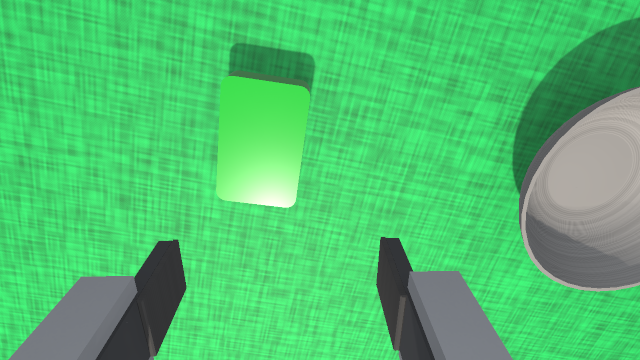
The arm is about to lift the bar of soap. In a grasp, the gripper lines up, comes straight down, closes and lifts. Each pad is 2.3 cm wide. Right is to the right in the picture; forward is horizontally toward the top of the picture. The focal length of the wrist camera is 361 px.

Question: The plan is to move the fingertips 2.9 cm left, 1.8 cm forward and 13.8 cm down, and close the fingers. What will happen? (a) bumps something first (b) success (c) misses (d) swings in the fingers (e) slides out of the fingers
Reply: a

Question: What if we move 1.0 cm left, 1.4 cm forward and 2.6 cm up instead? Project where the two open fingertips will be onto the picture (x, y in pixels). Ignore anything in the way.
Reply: [115, 279] and [364, 275]

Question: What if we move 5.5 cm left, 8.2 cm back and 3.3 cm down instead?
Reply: [124, 351] and [260, 348]

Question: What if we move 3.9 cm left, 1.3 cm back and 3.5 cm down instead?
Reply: [128, 243] and [284, 241]

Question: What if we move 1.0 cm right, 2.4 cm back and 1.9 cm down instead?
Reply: [225, 280] and [387, 278]

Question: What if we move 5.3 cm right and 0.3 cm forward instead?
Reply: [322, 255] and [514, 252]

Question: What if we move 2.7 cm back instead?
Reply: [193, 318] and [373, 315]

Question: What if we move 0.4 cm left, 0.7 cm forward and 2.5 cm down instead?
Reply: [187, 215] and [359, 213]
